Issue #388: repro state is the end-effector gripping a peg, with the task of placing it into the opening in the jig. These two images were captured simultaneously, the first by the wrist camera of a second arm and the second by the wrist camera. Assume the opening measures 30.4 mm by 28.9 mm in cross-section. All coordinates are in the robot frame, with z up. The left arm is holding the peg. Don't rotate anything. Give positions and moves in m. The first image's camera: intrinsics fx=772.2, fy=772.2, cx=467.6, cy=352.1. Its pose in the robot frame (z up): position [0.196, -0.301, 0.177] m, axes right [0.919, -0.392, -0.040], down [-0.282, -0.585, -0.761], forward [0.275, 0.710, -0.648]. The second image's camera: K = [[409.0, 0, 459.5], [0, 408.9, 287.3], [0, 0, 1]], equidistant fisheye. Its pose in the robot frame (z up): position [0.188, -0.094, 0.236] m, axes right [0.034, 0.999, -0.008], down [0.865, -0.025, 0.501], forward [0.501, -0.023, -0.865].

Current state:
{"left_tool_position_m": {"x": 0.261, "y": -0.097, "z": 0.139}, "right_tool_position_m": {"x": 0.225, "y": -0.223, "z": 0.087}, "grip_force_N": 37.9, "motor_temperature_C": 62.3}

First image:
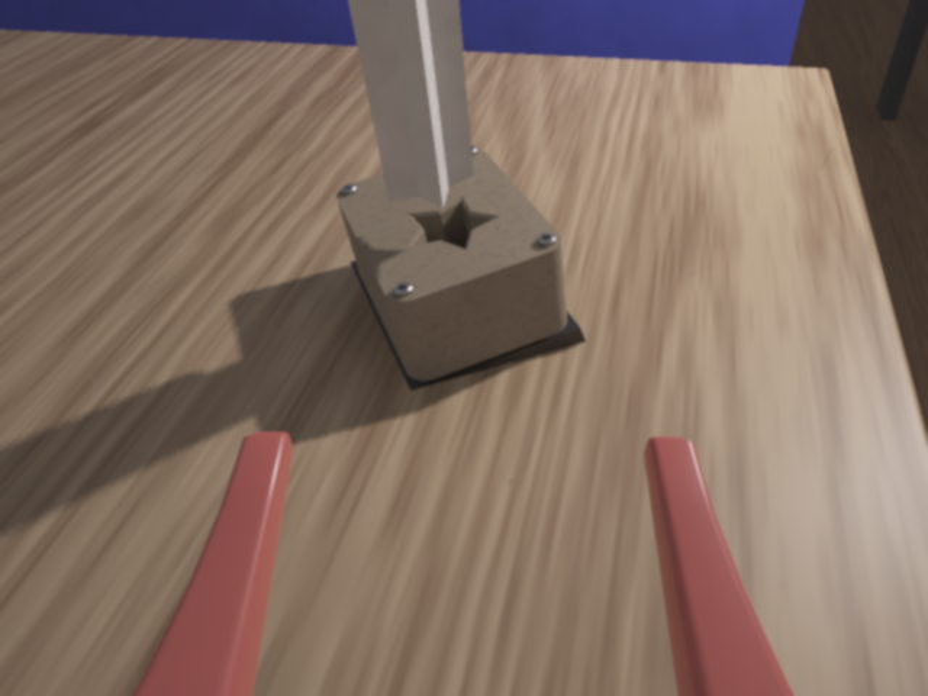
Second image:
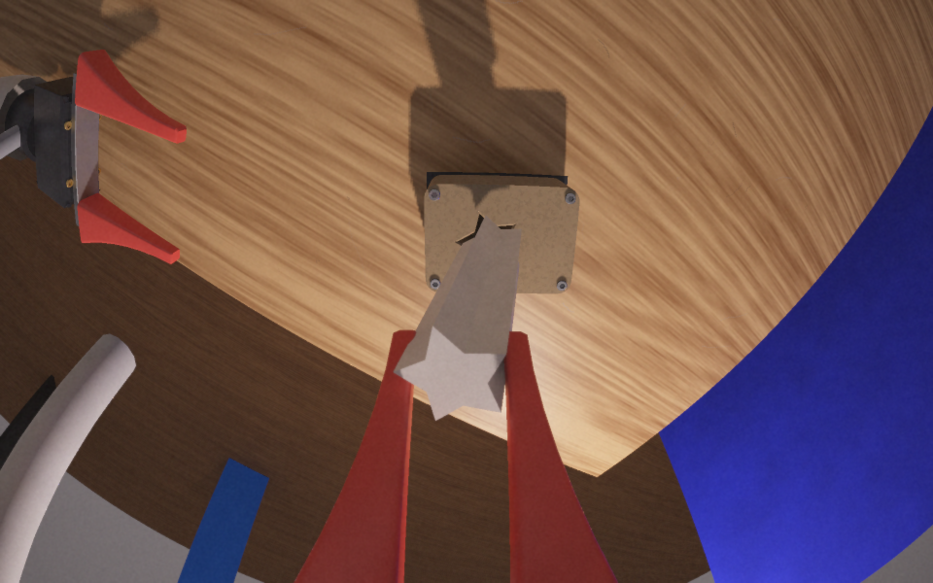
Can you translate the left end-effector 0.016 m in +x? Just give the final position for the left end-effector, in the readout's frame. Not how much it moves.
{"x": 0.277, "y": -0.097, "z": 0.139}
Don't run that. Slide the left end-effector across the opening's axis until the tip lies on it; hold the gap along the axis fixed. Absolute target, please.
{"x": 0.265, "y": -0.099, "z": 0.139}
